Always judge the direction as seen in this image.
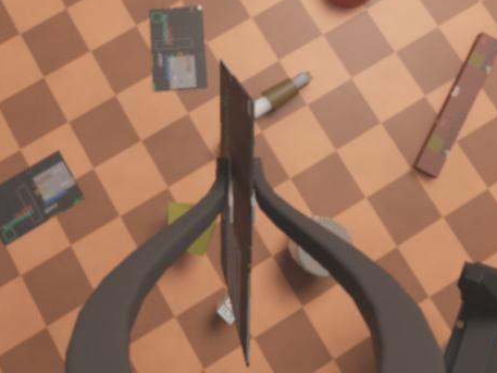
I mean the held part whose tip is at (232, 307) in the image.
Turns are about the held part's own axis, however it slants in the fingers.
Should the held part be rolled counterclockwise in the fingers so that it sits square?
no
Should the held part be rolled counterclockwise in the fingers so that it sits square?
no
